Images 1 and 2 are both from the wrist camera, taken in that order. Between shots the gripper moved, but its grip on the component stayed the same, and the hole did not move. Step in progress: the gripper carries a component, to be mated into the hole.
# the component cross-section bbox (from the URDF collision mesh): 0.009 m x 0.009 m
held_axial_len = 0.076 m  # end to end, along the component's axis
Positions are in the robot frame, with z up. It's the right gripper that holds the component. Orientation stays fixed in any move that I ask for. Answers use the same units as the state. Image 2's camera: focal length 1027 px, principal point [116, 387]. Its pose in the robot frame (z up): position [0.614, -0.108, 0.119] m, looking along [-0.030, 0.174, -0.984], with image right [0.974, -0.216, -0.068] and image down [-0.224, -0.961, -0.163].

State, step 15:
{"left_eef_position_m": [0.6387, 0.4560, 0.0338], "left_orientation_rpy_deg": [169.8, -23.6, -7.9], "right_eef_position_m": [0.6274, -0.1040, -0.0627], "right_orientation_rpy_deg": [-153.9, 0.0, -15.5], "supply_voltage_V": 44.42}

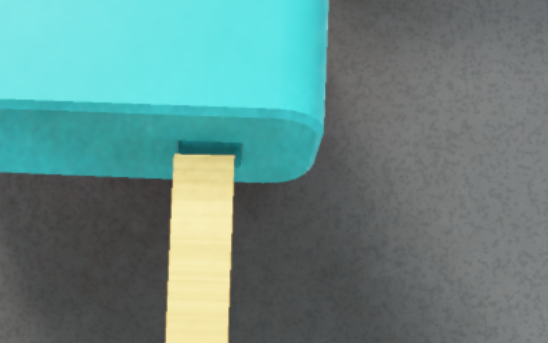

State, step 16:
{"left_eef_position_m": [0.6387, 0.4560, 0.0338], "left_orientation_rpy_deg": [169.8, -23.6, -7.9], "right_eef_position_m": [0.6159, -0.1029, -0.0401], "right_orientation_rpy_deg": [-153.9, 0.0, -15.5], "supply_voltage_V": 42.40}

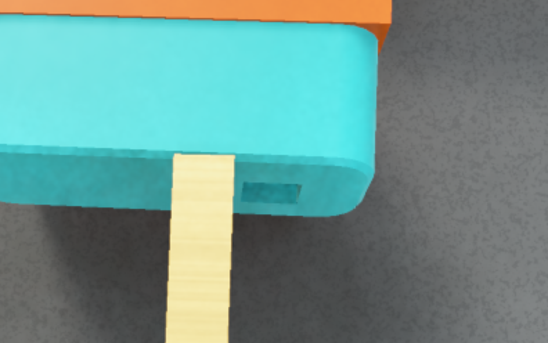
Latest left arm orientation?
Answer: [169.8, -23.6, -7.9]
